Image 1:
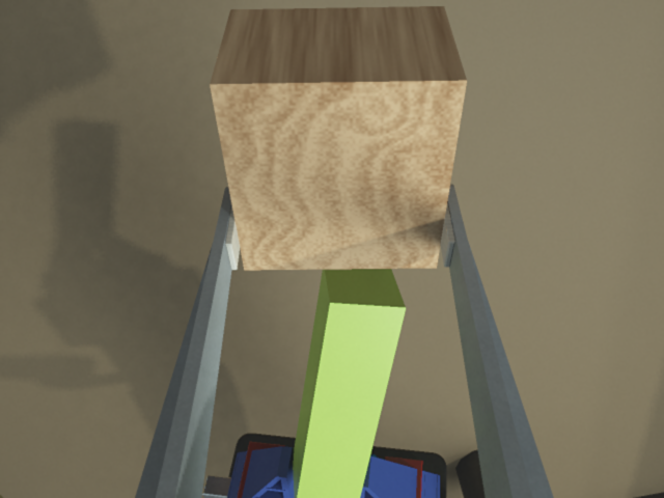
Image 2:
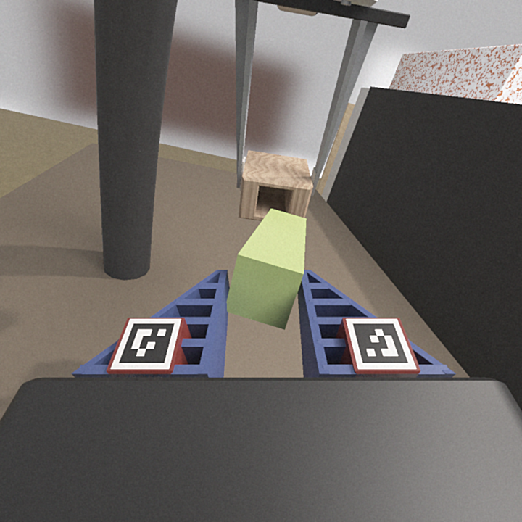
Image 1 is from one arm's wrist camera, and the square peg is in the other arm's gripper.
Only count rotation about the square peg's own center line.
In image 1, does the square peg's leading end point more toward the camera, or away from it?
toward
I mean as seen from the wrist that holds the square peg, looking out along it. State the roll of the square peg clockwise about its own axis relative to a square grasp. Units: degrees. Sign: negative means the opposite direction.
14.4
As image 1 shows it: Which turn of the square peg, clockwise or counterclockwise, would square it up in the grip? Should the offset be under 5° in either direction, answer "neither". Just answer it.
clockwise
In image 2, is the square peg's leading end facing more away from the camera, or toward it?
away
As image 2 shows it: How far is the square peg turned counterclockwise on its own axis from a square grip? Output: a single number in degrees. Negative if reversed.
-14.4
